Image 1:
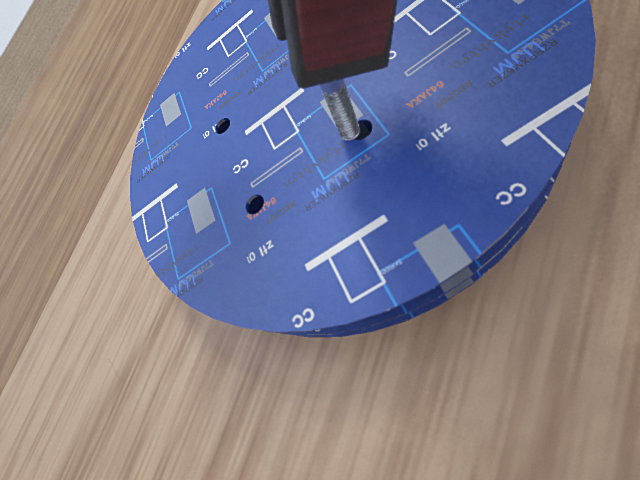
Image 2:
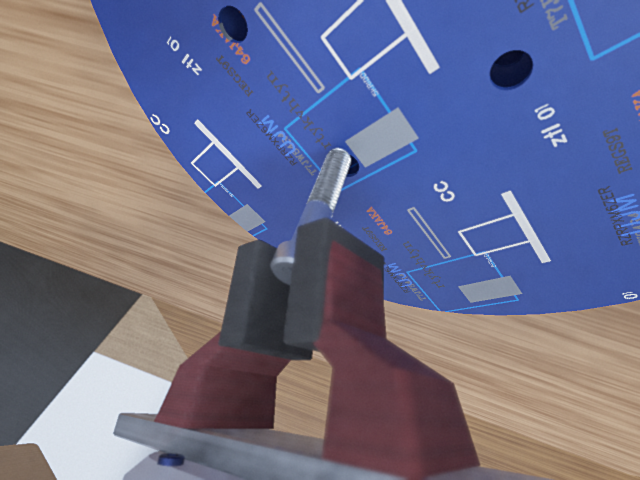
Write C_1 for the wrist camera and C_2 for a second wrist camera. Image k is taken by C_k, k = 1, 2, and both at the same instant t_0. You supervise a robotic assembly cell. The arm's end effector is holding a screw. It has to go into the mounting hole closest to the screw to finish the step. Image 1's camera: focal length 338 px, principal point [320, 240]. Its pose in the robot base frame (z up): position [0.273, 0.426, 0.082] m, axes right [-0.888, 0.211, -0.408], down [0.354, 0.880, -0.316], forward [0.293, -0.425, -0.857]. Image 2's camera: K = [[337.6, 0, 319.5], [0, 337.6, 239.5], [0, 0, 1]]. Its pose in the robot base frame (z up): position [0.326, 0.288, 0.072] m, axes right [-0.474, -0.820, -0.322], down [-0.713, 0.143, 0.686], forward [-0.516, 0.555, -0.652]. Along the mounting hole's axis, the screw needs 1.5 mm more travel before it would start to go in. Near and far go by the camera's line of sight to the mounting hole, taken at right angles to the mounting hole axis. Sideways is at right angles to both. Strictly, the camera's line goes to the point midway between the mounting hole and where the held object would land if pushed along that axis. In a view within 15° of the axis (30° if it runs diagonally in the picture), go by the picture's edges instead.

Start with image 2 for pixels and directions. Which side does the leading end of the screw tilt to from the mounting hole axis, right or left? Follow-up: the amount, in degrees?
5 deg left

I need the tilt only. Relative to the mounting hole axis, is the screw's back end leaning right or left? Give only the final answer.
Right

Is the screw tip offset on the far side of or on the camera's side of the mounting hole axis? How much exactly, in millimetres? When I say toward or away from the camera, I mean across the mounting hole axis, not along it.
2.5 mm to the camera's side

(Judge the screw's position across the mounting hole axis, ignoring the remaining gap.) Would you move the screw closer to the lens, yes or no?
No

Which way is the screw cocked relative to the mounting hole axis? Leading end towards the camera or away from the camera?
Towards

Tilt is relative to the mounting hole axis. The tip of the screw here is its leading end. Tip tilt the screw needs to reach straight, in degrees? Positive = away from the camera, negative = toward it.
+4°
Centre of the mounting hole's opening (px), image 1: [361, 129]
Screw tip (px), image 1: [350, 132]
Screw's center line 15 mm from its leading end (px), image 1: [339, 103]
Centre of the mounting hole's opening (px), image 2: [346, 165]
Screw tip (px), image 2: [339, 157]
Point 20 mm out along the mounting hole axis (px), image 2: [327, 203]
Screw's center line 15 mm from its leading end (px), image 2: [327, 189]
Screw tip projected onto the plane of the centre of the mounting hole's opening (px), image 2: [340, 155]
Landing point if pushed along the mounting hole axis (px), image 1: [351, 134]
